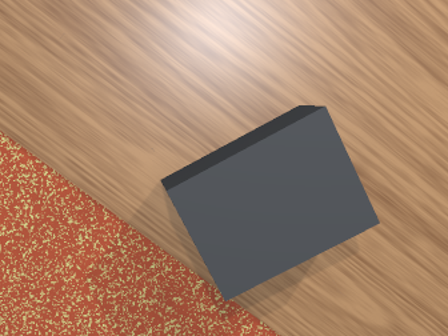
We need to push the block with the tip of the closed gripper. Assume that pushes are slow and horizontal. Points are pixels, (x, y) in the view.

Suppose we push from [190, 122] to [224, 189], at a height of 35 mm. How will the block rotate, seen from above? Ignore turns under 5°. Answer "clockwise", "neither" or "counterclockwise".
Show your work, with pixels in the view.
In the view, it goes mostly down.
The center of mass is at [263, 200]. Projected to the push's height, it's at [271, 205].
The push's line passes left of the center of mass.
Pushing down, left of the center of mass, turns it counterclockwise.
Answer: counterclockwise
